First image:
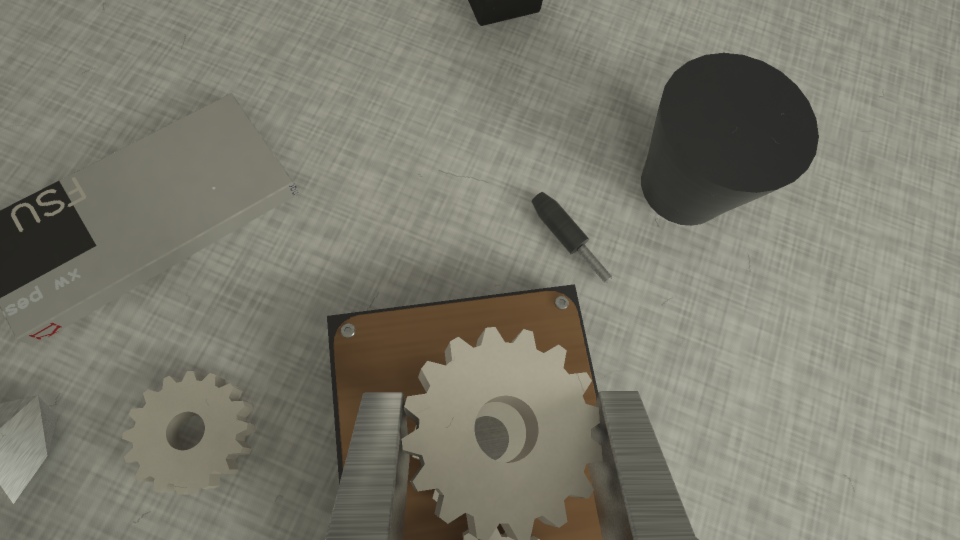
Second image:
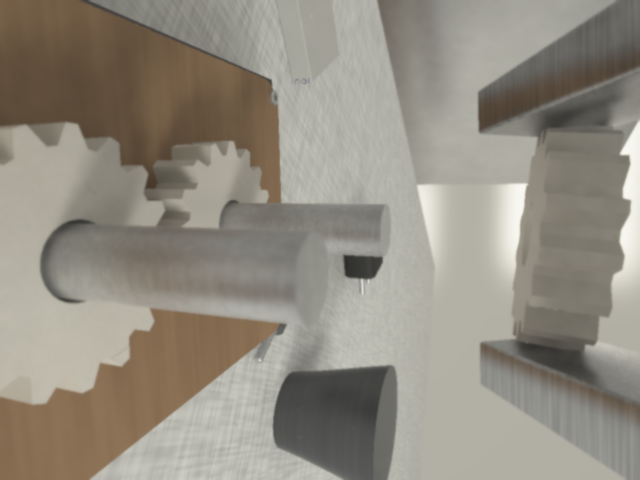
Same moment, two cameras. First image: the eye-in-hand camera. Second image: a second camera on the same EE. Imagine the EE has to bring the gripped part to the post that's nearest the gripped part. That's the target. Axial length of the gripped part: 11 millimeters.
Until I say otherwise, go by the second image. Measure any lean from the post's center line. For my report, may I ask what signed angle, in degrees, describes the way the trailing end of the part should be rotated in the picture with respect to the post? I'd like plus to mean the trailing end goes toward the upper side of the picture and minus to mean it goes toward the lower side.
+5°
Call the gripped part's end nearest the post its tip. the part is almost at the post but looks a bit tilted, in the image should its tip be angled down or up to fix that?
its tip should be angled down.
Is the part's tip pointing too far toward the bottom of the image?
No
